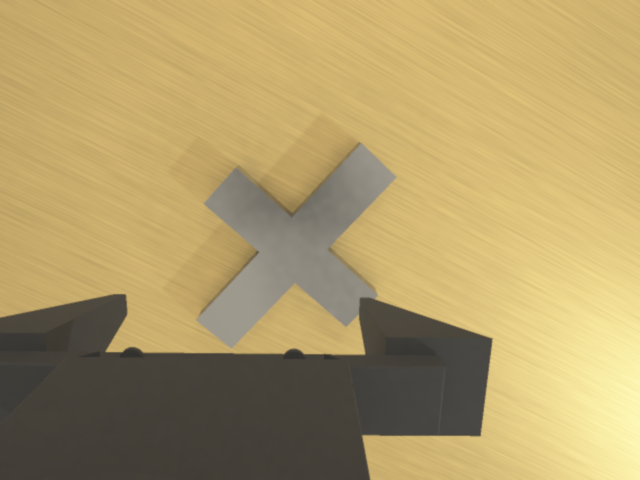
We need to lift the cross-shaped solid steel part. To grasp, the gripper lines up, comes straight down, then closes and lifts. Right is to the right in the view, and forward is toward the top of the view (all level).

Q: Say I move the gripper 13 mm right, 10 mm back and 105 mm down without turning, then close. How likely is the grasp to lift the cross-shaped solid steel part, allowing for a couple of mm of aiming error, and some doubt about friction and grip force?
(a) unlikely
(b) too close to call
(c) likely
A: c

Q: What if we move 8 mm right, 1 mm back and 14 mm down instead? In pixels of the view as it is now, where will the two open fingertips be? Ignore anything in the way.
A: (165, 292) and (378, 295)

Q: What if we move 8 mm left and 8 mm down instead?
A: (113, 295) and (334, 298)

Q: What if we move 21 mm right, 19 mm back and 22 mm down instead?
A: (209, 329) and (407, 332)
